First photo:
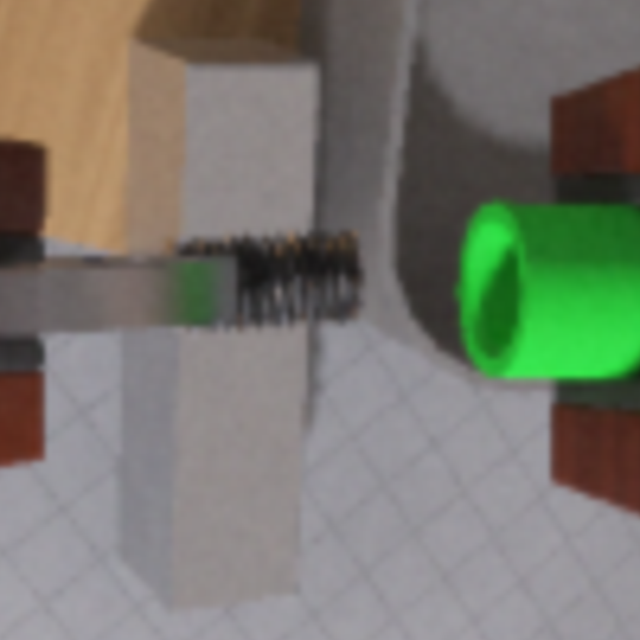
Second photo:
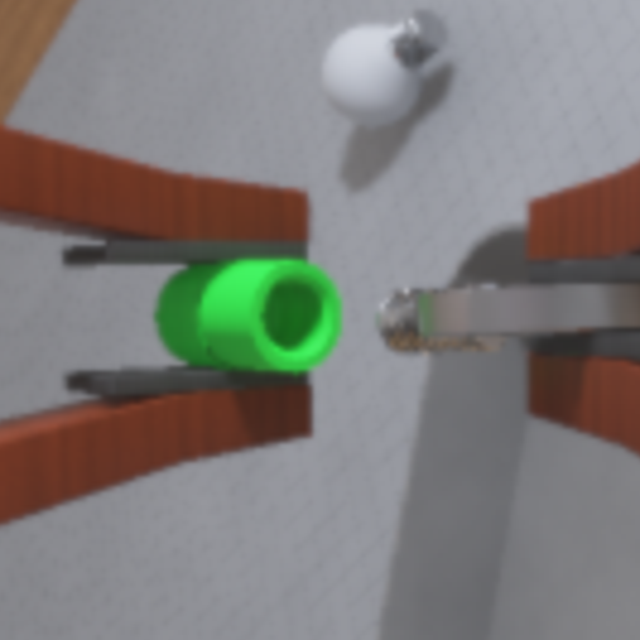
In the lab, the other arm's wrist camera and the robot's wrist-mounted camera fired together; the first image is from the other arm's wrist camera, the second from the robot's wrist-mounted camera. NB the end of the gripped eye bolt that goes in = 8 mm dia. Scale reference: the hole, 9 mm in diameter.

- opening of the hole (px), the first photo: (492, 290)
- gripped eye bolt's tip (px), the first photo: (355, 277)
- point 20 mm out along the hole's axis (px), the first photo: (243, 290)
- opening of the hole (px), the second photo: (297, 316)
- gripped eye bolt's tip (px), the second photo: (399, 322)
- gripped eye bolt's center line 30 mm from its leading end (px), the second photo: (593, 310)
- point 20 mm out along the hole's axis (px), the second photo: (398, 317)
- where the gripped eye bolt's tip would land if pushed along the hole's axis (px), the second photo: (361, 321)
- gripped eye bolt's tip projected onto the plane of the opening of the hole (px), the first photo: (445, 277)
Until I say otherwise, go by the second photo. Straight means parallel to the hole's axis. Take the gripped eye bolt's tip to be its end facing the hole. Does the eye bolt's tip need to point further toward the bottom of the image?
No
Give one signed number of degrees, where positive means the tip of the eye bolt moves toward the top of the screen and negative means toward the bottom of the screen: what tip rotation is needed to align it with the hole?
3.1
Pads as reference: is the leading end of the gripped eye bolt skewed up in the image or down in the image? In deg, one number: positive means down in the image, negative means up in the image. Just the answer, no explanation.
2.9
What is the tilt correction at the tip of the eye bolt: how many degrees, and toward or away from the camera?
7.6° away from the camera
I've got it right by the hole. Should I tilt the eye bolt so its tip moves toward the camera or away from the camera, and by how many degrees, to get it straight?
Tip away from the camera, 7.6°
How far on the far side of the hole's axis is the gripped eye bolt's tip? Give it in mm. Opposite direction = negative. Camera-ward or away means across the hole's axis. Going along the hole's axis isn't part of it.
9.7
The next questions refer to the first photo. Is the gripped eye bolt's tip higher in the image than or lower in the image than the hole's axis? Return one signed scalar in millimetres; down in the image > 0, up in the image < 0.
-1.0
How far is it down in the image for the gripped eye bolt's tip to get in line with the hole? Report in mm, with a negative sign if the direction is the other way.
1.0
